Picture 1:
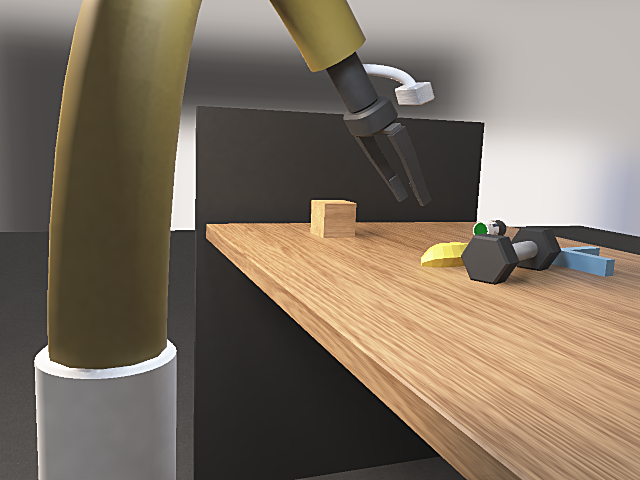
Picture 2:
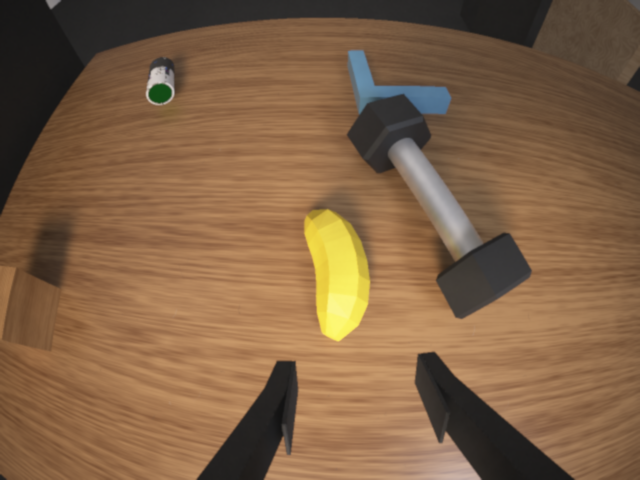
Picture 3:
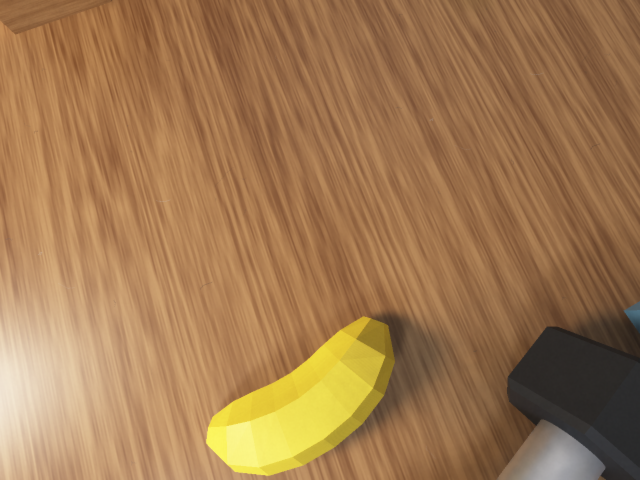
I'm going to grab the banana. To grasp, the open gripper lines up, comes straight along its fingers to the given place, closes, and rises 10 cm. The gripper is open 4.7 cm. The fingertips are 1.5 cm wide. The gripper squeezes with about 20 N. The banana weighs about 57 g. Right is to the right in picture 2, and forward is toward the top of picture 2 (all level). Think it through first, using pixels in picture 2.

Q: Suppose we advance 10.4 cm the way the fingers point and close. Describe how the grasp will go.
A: Open fingertips: [309, 287] and [376, 284]
Their height above the table: 0.7 cm
Way in: clear.
The fingers overlap it by 2.8 cm from their tips.
Width at the pads: 3.5 cm
Once gripped, the pads press on it head-on.
Weight: about 57 g
Center of mass: [336, 265]
The pads can hold that.
Answer: It's held firmly, and lifts cleanly.
